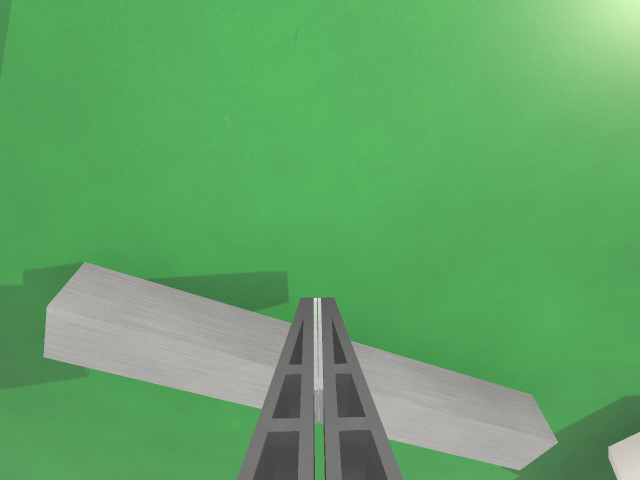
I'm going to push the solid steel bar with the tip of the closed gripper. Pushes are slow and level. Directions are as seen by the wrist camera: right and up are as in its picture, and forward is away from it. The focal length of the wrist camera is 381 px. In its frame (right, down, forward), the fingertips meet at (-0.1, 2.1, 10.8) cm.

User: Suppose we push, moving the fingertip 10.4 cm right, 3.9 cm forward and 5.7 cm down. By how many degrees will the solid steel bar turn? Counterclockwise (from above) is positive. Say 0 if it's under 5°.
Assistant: 0

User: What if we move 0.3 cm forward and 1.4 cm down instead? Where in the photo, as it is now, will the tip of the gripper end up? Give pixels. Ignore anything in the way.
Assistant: (319, 359)

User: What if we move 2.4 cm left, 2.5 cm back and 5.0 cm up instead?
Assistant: (207, 107)
